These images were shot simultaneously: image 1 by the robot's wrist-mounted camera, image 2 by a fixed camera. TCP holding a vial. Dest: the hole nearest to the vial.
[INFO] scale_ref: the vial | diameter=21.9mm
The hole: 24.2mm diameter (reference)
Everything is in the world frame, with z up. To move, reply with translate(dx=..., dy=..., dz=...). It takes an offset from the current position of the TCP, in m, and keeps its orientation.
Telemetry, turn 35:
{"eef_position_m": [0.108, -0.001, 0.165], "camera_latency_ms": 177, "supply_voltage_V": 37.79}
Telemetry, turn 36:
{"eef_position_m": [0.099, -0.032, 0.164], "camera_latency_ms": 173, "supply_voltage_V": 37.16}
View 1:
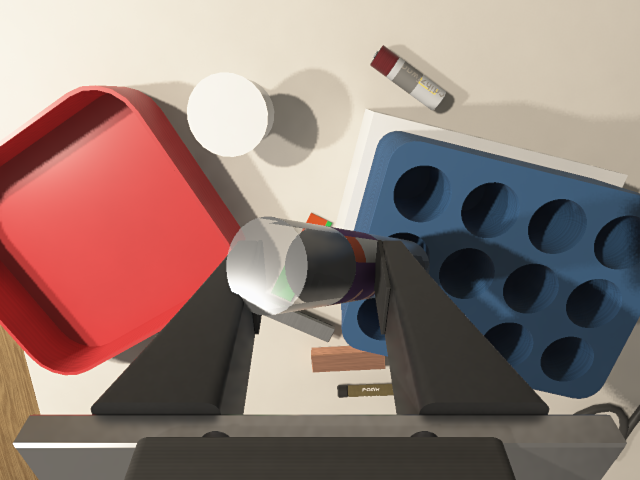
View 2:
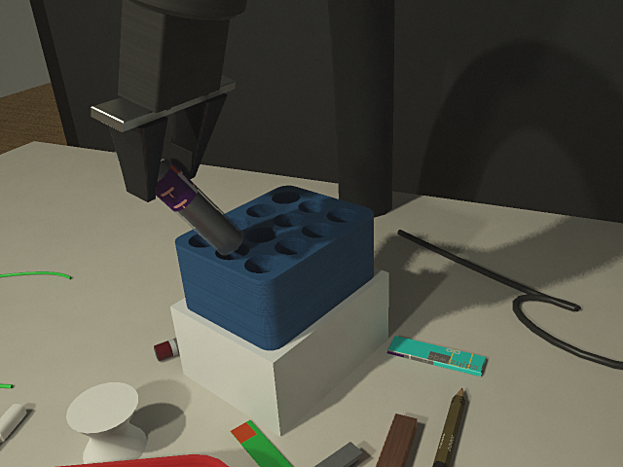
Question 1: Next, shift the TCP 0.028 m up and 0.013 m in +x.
translate(dx=0.013, dy=0.000, dz=0.028)
